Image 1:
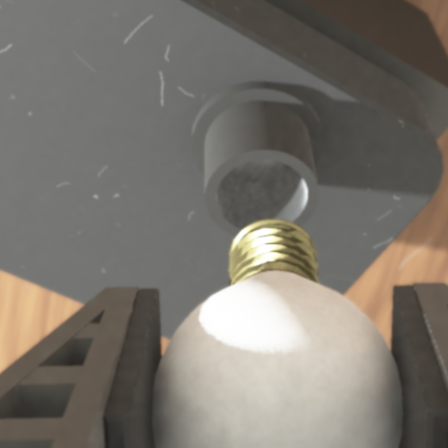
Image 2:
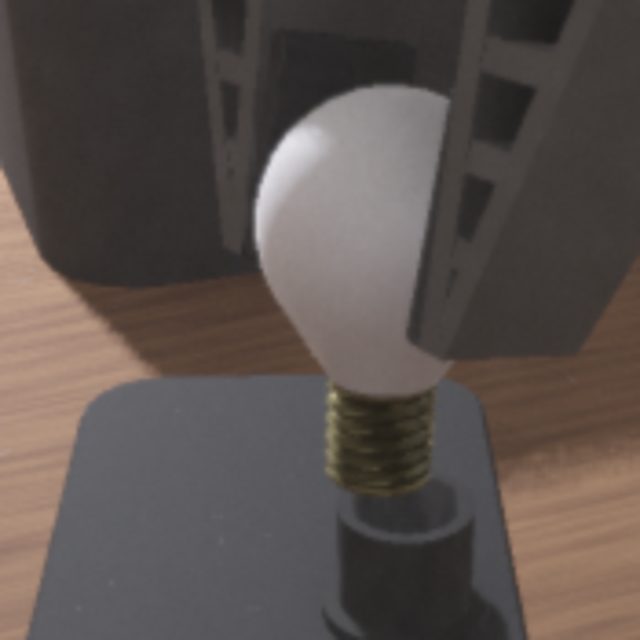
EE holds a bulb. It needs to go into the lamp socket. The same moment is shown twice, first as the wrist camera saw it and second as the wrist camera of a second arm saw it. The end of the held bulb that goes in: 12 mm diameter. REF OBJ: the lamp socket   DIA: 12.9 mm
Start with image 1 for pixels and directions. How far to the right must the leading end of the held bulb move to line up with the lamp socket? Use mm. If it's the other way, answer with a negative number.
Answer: -0.8
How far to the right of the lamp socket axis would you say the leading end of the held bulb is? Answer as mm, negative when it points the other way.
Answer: +0.8
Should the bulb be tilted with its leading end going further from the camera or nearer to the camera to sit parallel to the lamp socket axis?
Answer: nearer
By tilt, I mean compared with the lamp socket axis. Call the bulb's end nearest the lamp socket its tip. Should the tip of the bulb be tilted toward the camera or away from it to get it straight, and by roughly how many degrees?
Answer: Toward the camera, 5°
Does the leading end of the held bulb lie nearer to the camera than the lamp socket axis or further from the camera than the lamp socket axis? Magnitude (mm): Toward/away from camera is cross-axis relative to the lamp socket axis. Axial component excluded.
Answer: 4.9 mm further
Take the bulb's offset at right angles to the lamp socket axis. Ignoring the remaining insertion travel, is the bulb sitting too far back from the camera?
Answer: Yes.
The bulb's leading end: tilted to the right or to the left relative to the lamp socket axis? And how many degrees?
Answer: 2° right
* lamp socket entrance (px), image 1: [262, 197]
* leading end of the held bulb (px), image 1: [273, 252]
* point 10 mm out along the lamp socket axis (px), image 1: [266, 243]
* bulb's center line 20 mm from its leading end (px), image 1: [276, 354]
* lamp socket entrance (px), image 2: [406, 503]
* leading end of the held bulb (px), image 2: [378, 474]
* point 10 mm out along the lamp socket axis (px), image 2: [407, 427]
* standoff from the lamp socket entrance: 6.2 mm
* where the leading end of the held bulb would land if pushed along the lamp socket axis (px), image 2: [378, 521]
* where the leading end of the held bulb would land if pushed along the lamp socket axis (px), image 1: [270, 223]
